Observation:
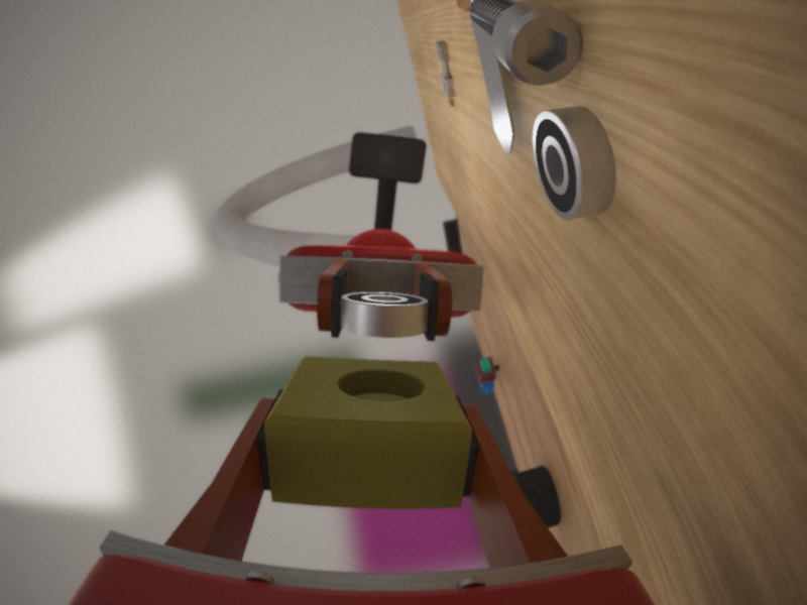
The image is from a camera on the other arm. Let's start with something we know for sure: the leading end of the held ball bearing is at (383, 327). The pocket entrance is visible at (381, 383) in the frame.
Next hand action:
It's lined up and straight, so guide it straight in.
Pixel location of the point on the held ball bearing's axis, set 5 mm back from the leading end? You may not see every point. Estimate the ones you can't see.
(384, 311)
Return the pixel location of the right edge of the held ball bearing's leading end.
(426, 329)
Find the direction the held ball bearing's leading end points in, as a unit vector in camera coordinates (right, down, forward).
[-0.06, 0.99, 0.15]
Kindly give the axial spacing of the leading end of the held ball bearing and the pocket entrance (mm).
18.8 mm
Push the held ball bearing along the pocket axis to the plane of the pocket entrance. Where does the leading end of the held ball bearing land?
(380, 383)
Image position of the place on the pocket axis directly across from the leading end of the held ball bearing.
(383, 327)
